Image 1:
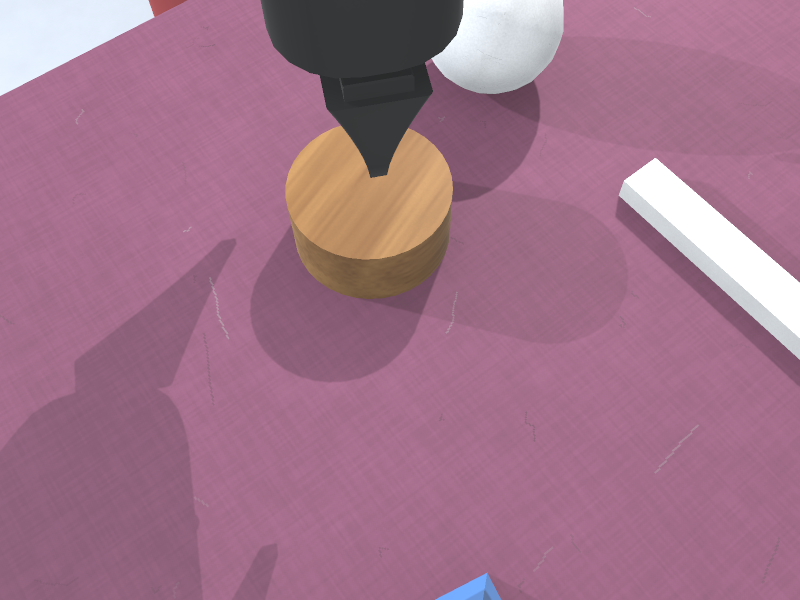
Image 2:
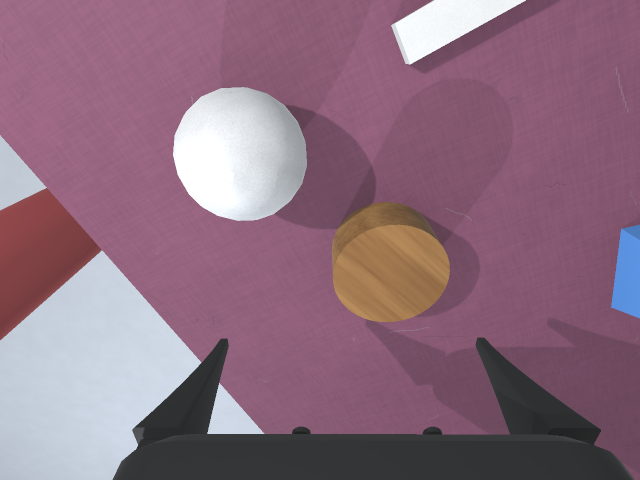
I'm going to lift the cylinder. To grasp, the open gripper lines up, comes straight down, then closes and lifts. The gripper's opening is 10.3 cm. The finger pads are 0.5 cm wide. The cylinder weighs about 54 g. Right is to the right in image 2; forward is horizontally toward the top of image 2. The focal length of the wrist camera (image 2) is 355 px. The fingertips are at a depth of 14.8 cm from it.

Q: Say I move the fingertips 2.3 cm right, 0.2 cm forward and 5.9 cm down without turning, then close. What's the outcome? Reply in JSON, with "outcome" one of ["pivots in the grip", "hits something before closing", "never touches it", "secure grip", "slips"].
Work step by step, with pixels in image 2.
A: Open fingertips: (293, 263) and (478, 262)
Their height above the table: 1.8 cm
Way in: clear.
The fingers overlap it by 1.2 cm from their tips.
Width at the pads: 6.1 cm
Once gripped, the pads press on it head-on.
Weight: about 54 g
Center of mass: (386, 262), 0.1 cm horizontally from the middle of where it's gripped
The pads can hold that.
Answer: {"outcome": "secure grip"}
